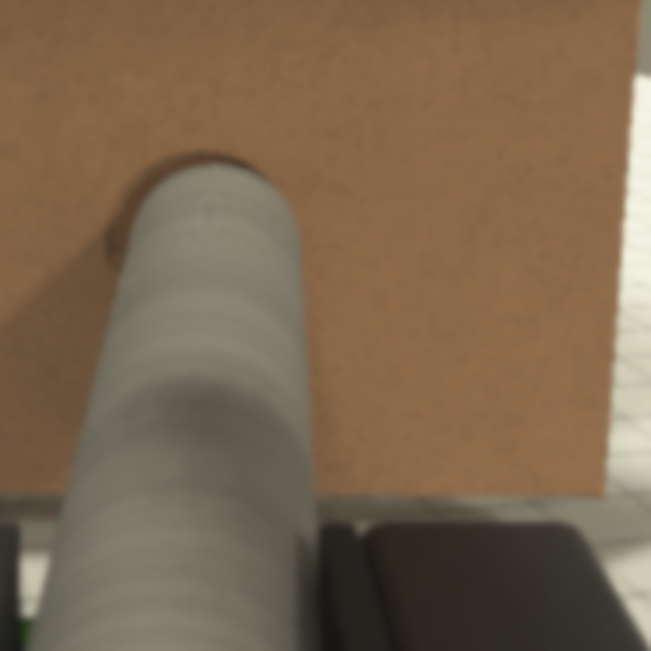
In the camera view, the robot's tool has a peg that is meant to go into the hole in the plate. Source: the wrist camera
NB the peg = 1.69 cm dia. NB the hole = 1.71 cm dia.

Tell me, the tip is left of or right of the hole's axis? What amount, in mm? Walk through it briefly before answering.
Tip at (215, 246), hole at (199, 244)
Gap along the axis ≈ 1.0 mm
Pushed straight in, it lands at (215, 244)
Its miss has a component of 16.0 px right
Scale that way ≈ 10.03 px/mm
Offset = 16.0 / 10.03 = 1.6 mm
Answer: Right, 1.6 mm
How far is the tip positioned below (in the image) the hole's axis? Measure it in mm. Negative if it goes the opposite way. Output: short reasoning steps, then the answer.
Tip at (215, 246), hole at (199, 244)
Gap along the axis ≈ 1.0 mm
Pushed straight in, it lands at (215, 244)
Its miss has a component of 0.2 px up in the image
Scale that way ≈ 9.74 px/mm
Offset = 0.2 / 9.74 = 0.0 mm
Answer: 0.0
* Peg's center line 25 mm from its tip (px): (206, 340)
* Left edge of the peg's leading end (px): (131, 245)
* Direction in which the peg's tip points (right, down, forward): [0.06, -0.31, 0.95]
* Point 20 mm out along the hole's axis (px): (203, 299)
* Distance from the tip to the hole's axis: 1.6 mm
